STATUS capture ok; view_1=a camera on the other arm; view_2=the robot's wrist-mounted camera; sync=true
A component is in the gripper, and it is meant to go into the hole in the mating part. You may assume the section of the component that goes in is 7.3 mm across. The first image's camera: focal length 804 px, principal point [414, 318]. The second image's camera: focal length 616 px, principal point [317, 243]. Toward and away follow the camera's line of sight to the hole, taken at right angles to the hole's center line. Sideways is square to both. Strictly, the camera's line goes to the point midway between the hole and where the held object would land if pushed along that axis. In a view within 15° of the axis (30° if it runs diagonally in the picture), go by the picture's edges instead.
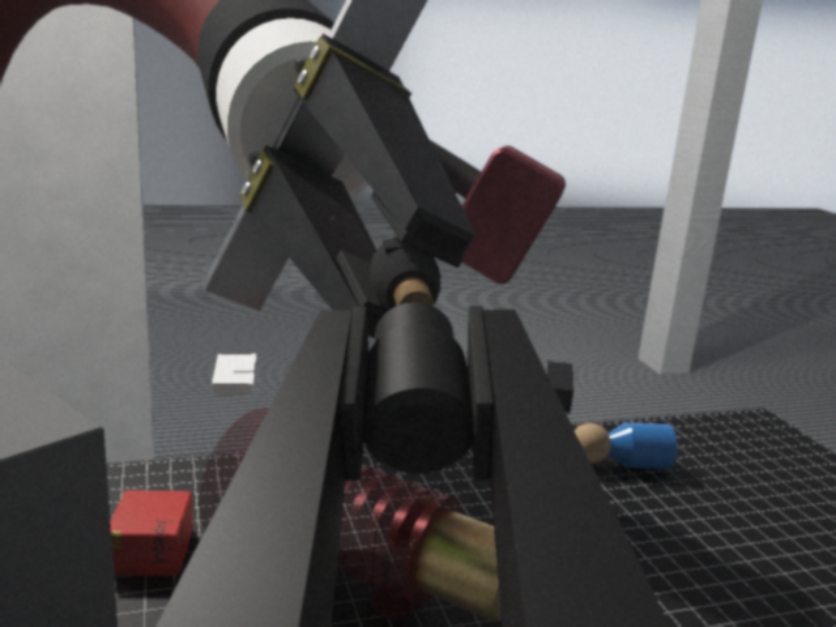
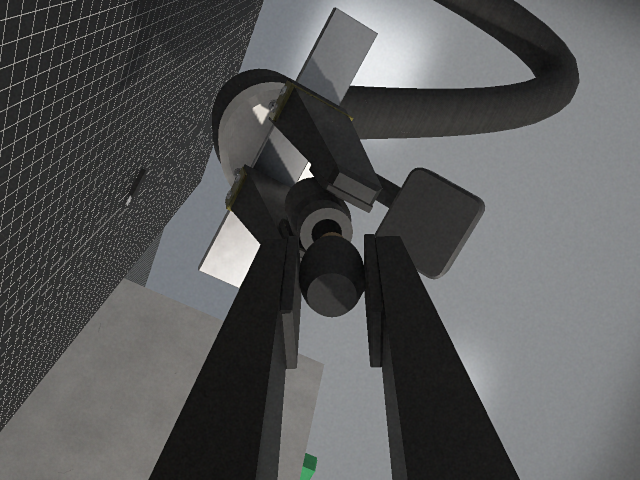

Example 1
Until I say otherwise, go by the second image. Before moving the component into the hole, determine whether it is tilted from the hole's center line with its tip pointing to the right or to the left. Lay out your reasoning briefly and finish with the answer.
Tip at [332, 245]
20 mm back along its center line: [331, 279]
If it were straight, that would be at [347, 276]
The difference has a component of 15.3 px to the left
At about 4.48 px/mm, that's 15.3 / 4.48 = 3.4 mm
Its back end leans asin(3.4 / 20) = 10° that way, so its tip points to the right
Final answer: right
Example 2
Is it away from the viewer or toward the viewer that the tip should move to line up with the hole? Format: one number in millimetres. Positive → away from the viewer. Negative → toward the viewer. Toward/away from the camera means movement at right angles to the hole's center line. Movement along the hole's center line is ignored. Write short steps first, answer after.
The second image: tip at [332, 245], hole at [326, 233]
The first image: tip at [416, 307], hole at [414, 336]
Let g be the gap along the axis, d the offset away from the second image's camera, and s the offset to the right in the second image
s ≈ 0.0 mm
In the second image it looks 3.2 mm out along the axis: 0.37 g + 0.93 d = 3.2
In the first image it looks 5.7 mm out along the axis: 0.55 g + 0.69 d + 0.47 s = 5.7
Solving: g = 12.1 mm, d = -1.4 mm
Final answer: +1.4
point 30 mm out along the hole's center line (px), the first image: [410, 259]
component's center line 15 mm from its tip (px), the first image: [406, 279]
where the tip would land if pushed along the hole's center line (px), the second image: [324, 229]
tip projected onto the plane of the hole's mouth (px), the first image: [418, 340]
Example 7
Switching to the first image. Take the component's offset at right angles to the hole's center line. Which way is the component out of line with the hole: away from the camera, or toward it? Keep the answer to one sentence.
It is out of line away from the camera.
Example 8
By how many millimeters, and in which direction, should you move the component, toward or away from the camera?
1.1 mm toward the camera
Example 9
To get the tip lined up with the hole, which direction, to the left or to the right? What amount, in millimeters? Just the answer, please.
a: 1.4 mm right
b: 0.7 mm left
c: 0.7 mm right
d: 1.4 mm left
b
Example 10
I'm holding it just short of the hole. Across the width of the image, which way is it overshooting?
To the right.
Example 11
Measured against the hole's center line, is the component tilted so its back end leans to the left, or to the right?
left
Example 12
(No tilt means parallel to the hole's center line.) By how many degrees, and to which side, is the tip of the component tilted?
7° to the right
